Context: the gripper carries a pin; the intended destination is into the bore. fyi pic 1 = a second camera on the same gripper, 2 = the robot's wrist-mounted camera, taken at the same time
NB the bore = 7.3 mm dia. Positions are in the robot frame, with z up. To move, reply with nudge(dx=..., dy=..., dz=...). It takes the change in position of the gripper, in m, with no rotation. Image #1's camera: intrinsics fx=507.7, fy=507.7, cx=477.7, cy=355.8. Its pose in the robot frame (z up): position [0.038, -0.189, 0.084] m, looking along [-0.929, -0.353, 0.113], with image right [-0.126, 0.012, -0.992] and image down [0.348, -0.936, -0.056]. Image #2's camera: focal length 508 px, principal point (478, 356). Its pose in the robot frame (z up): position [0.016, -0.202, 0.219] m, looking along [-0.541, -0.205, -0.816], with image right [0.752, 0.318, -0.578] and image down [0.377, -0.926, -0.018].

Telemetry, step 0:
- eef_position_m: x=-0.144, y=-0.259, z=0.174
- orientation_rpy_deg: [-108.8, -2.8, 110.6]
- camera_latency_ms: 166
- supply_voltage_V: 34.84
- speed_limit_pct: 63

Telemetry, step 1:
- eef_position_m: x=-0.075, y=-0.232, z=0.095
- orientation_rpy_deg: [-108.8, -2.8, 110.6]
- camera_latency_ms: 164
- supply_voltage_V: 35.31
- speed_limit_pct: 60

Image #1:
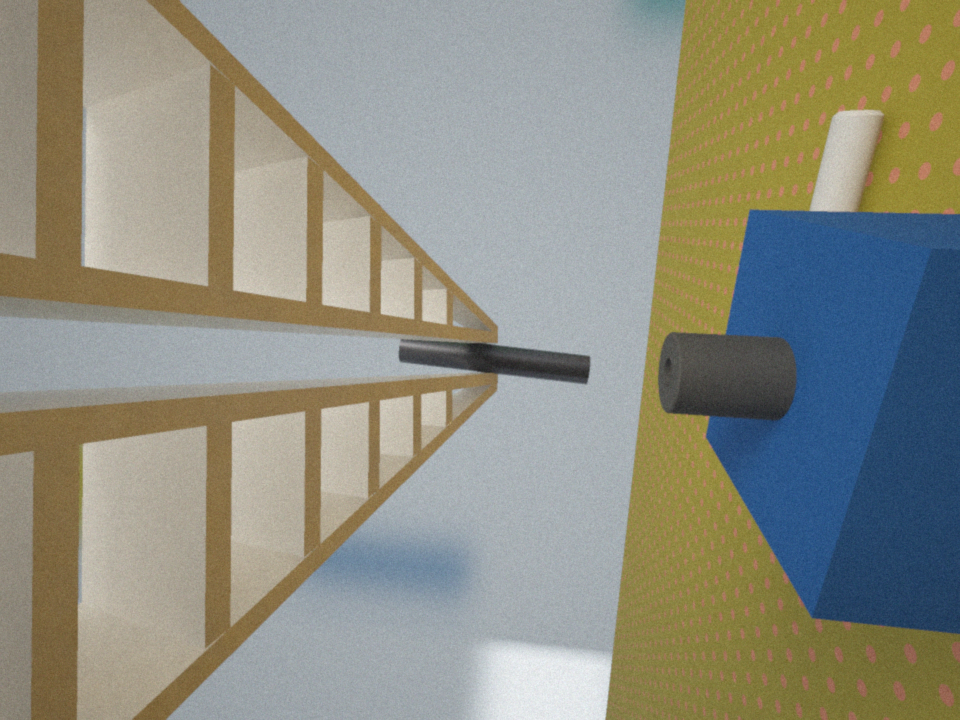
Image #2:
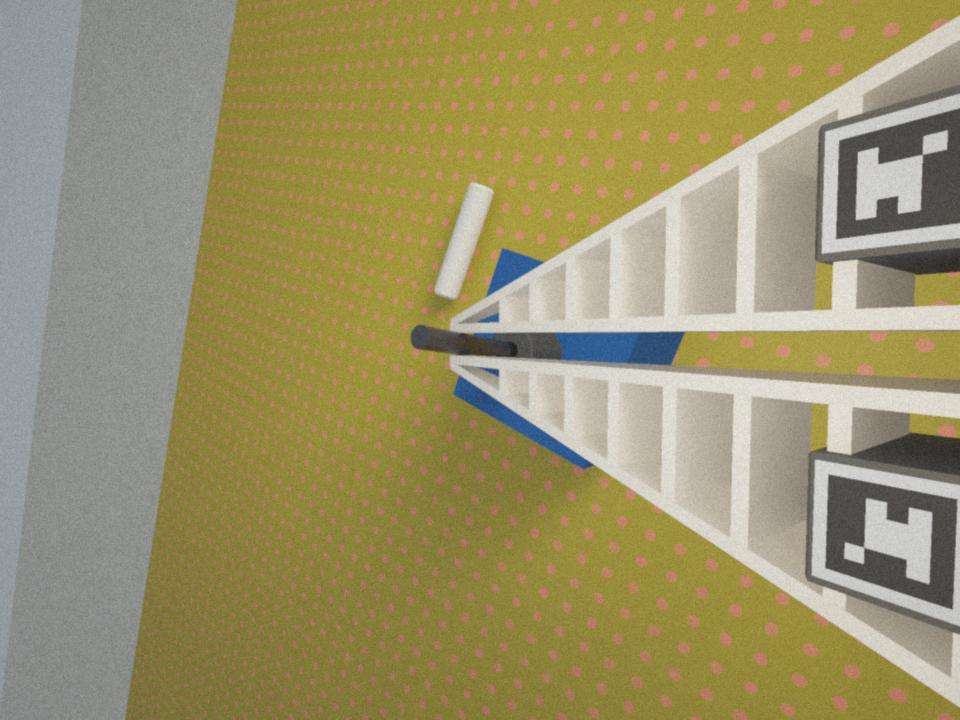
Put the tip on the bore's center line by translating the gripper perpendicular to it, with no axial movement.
nudge(dx=-0.009, dy=-0.003, dz=0.000)
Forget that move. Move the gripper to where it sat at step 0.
nudge(dx=-0.069, dy=-0.027, dz=0.079)
